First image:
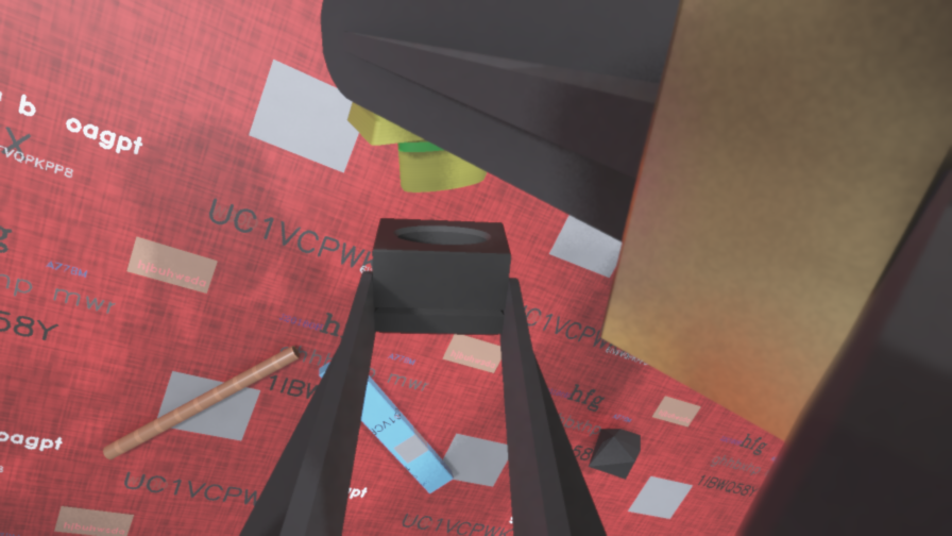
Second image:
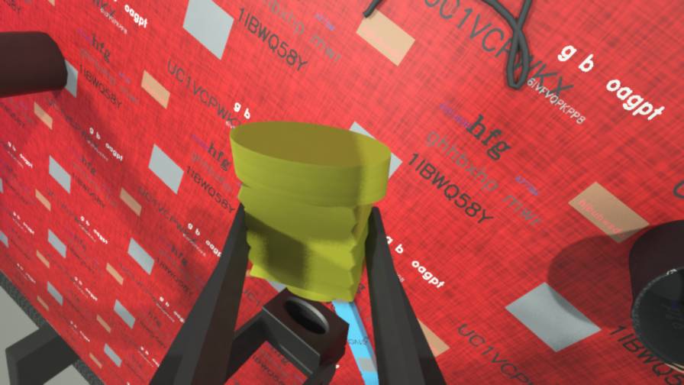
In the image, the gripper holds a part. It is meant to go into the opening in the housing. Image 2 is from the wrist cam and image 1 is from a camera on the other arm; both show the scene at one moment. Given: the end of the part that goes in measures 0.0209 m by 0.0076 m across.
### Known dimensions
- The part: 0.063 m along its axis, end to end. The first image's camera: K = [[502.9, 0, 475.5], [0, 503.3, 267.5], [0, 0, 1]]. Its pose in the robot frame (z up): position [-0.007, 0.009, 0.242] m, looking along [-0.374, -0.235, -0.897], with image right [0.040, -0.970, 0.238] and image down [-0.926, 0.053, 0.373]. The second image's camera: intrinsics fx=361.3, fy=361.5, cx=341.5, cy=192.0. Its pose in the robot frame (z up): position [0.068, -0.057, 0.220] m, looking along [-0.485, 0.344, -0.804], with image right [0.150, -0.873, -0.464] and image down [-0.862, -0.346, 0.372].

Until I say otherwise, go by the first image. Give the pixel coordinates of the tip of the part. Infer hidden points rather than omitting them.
[444, 183]
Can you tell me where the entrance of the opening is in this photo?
[442, 234]
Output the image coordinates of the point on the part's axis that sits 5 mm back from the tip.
[444, 162]
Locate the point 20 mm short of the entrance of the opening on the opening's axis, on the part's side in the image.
[446, 151]
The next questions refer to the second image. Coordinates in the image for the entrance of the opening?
[305, 315]
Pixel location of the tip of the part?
[311, 291]
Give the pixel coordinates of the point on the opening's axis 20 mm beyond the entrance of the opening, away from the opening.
[306, 281]
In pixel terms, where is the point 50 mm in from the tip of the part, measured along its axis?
[308, 180]
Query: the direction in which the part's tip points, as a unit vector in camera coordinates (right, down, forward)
[-0.03, 0.83, 0.56]
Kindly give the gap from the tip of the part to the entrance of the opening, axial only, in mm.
11.6 mm
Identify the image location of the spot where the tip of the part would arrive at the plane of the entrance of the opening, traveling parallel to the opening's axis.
[310, 310]
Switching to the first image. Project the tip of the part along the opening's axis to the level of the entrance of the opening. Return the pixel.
[442, 229]
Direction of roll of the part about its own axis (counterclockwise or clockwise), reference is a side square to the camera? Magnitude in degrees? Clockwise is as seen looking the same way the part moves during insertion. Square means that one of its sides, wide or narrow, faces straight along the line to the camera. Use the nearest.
counterclockwise, 21°
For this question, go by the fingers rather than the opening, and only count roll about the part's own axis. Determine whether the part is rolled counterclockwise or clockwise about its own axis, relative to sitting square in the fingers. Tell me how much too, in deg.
clockwise, 20°
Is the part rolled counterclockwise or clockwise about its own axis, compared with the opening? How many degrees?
counterclockwise, 21°
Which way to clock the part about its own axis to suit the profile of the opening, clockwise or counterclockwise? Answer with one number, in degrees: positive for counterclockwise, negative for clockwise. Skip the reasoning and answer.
-21
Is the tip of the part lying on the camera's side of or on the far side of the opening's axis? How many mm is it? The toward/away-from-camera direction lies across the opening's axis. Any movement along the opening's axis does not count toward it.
far side, 2.9 mm
